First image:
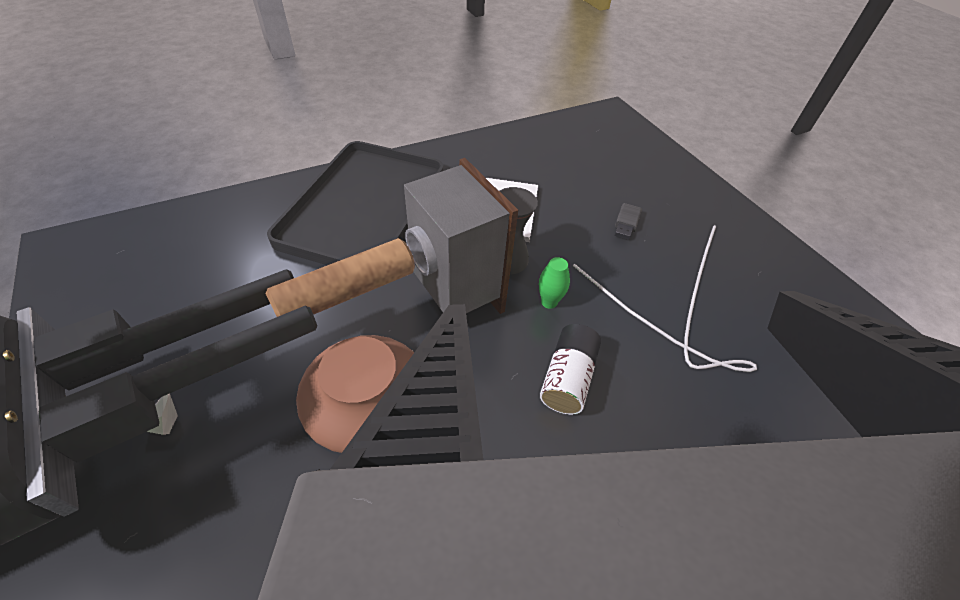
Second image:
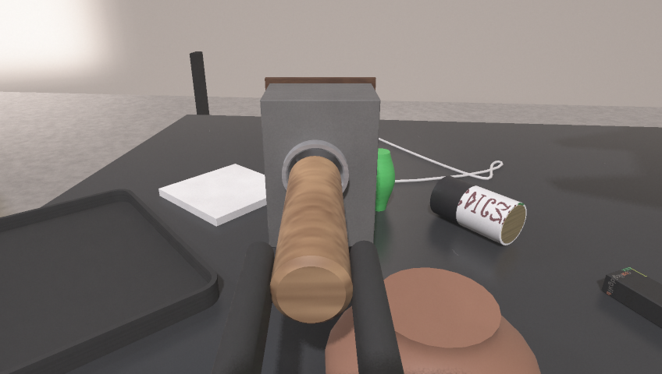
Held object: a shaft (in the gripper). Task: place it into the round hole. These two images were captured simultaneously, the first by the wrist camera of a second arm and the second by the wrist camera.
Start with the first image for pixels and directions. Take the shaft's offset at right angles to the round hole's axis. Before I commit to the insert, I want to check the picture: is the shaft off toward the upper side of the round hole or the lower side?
It's off toward the upper side in the picture.
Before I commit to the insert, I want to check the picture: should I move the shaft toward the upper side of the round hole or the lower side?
Move it toward the lower side in the picture.
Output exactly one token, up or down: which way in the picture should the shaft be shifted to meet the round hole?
down
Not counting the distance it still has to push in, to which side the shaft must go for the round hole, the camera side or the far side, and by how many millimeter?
To the far side, 1 mm.
